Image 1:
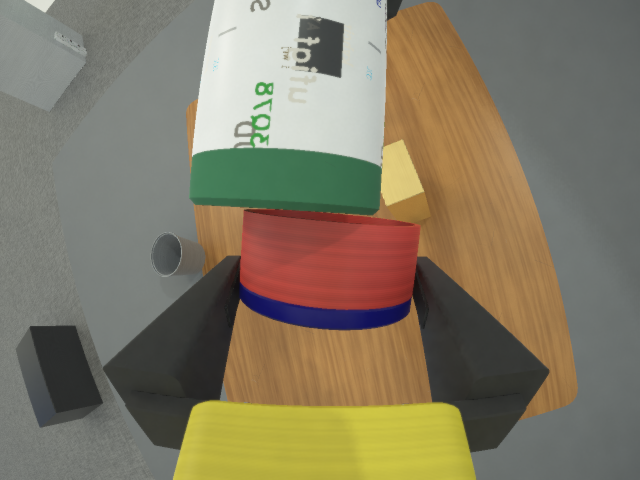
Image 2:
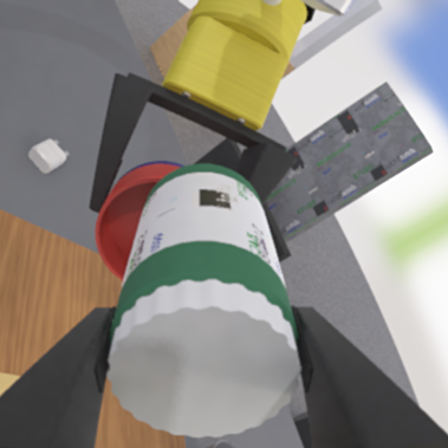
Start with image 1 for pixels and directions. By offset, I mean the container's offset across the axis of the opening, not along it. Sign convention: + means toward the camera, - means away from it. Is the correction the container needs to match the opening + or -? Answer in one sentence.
The correction is -.
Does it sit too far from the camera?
No.
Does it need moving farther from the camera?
Yes.
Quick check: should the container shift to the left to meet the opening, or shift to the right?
It should shift to the right.
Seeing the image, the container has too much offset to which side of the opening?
The left
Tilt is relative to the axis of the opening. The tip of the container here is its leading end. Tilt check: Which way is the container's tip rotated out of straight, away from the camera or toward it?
The tip is rotated 2° toward the camera.
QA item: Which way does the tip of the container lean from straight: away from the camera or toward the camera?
The tip leans 2° toward the camera.
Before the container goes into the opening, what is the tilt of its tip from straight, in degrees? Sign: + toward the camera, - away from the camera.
+2°
